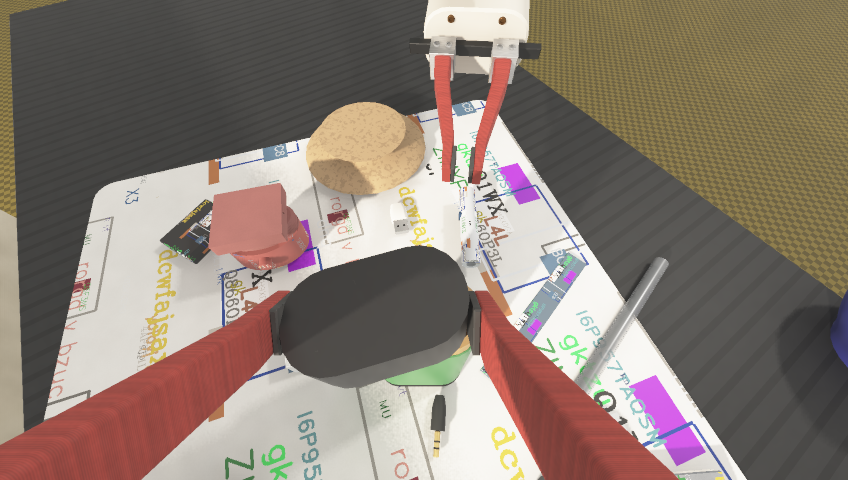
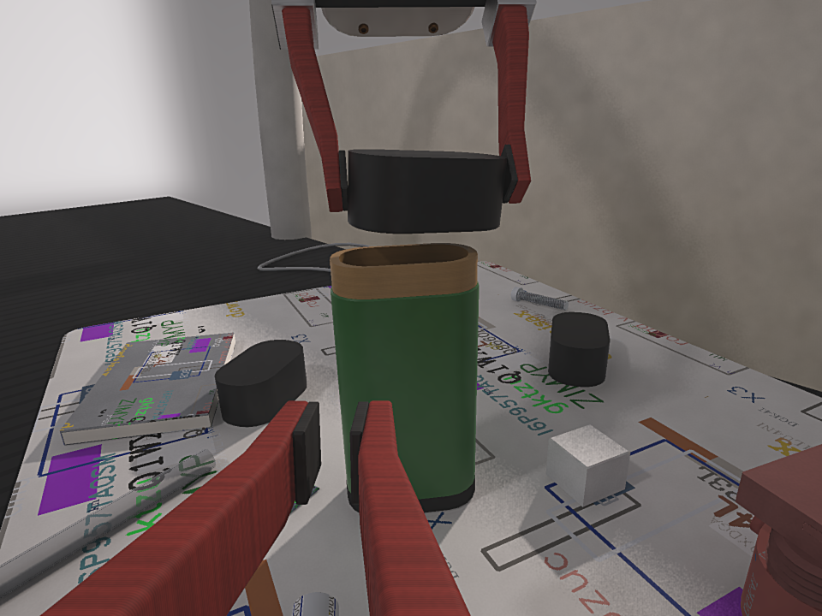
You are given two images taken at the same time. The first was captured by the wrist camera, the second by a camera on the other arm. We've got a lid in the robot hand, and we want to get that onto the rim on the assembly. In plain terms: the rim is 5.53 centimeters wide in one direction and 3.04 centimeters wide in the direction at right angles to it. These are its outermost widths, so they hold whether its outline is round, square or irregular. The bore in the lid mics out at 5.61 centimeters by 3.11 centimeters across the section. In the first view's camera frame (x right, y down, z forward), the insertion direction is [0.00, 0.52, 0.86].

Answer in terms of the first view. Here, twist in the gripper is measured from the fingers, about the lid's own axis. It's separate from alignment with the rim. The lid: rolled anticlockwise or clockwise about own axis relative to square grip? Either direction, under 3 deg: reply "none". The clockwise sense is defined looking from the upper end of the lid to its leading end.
anticlockwise
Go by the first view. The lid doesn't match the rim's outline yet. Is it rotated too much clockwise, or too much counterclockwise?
It's rotated too much counterclockwise.
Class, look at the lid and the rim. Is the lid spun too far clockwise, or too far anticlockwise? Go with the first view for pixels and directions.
anticlockwise
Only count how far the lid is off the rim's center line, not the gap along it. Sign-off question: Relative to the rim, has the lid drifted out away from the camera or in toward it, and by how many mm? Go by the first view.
In toward the camera, 6.3 mm
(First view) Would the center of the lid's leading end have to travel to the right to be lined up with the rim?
yes
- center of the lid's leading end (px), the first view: (389, 327)
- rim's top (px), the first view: (415, 312)
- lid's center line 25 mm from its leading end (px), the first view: (374, 306)
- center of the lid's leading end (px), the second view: (425, 223)
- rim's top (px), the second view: (403, 254)
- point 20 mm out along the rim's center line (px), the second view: (402, 200)
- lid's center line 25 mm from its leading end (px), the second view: (429, 156)
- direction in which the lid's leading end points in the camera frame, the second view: [-0.05, 0.94, 0.35]
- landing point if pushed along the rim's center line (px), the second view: (425, 247)
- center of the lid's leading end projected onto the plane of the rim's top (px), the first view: (391, 334)
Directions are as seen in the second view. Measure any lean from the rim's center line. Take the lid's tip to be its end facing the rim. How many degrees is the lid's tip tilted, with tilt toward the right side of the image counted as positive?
-4°
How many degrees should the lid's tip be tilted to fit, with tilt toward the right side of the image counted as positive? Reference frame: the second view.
4°
